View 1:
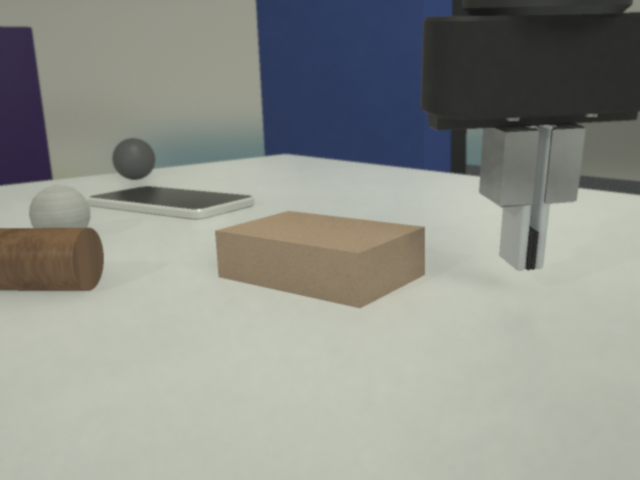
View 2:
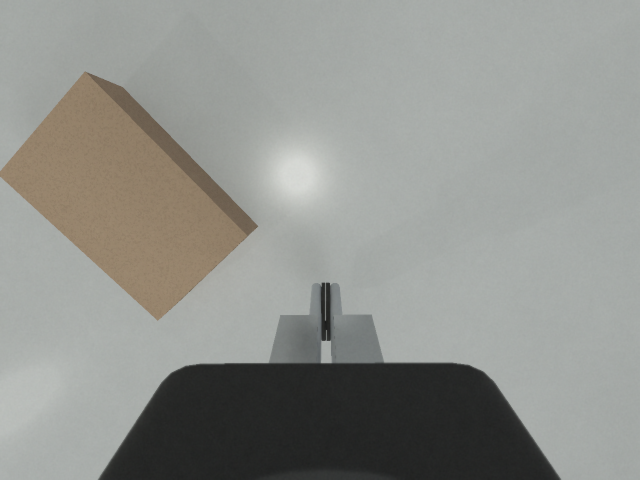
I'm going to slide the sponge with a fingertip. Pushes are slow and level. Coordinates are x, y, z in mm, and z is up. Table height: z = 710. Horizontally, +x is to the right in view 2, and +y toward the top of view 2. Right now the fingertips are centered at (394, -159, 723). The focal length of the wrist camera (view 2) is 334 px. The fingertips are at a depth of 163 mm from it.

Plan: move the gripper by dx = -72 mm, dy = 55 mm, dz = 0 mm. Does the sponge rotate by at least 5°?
Yes
